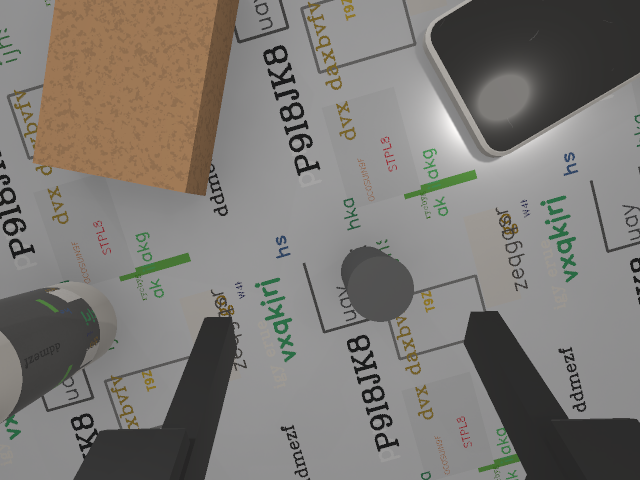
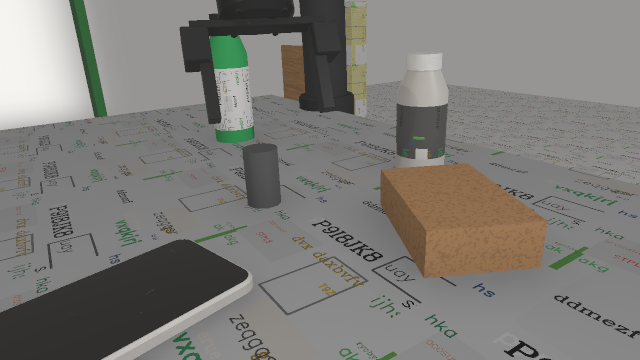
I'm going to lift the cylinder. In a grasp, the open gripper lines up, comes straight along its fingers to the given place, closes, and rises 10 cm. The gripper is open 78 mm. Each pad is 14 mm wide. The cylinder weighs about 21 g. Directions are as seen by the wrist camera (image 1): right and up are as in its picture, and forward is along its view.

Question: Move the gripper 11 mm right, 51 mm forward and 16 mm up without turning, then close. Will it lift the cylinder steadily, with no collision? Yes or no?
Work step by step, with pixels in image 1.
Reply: Open fingertips: [282, 271] and [446, 267]
Their height above the table: 13 mm
Way in: clear.
The fingers overlap it by 35 mm from their tips.
Width at the pads: 26 mm
Once gripped, the pads press on it head-on.
Weight: about 21 g
Center of mass: [372, 279]
The pads can hold that.
Answer: Yes

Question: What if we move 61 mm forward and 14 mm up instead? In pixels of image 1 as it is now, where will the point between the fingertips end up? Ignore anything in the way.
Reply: [340, 272]

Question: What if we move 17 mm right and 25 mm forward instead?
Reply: [387, 314]

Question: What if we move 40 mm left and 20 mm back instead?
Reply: [213, 346]

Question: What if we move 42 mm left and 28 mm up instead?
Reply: [224, 245]

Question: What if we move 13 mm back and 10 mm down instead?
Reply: [354, 370]

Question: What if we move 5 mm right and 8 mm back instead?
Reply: [367, 335]

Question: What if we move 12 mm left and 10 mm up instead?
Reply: [316, 298]

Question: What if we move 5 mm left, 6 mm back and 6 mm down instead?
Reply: [335, 352]
